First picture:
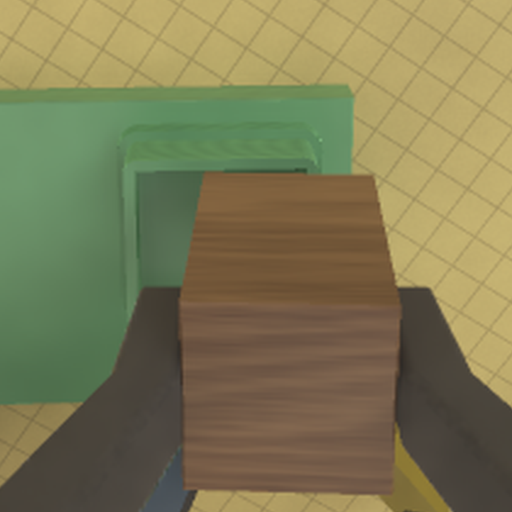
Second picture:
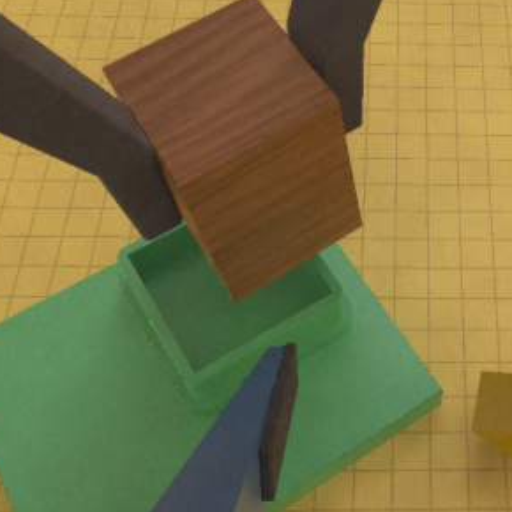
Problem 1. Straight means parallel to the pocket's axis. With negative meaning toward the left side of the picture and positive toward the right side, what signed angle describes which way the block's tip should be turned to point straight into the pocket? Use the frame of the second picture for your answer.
-5°
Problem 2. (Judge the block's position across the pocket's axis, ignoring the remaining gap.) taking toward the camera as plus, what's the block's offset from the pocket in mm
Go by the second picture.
-7.5 mm
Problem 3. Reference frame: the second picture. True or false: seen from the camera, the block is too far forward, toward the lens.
False
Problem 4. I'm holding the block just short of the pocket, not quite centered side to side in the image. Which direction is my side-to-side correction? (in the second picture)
Leftward.
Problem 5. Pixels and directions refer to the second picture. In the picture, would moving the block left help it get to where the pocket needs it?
Yes
